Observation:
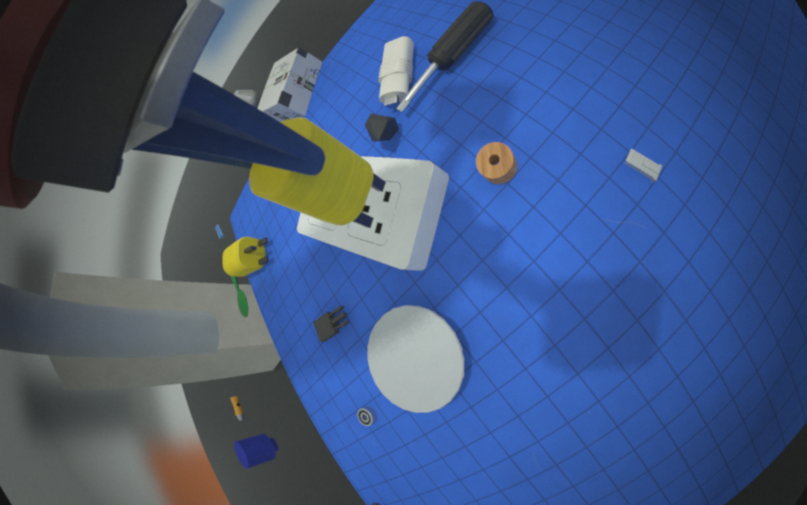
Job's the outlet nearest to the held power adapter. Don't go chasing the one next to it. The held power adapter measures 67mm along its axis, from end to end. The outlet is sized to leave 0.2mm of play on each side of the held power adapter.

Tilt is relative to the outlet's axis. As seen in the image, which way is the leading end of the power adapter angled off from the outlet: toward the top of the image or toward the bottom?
bottom
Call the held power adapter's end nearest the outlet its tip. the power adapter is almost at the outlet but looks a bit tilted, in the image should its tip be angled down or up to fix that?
its tip should be angled up.
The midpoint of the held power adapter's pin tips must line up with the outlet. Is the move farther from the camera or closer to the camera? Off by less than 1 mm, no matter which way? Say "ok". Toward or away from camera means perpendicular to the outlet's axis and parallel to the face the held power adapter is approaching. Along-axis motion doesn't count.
Farther
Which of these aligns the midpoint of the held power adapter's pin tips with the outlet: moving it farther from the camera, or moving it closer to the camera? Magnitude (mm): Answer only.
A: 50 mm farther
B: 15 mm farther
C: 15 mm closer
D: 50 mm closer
B
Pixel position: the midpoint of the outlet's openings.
[372, 210]
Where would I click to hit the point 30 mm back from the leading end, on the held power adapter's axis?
[329, 183]
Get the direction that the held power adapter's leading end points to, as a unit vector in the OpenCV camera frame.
[0.48, 0.19, 0.86]
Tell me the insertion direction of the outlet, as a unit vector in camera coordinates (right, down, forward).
[0.55, 0.09, 0.83]
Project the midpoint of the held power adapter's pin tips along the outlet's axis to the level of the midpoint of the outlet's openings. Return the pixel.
[390, 211]
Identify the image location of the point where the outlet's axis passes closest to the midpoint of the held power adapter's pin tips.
[345, 201]
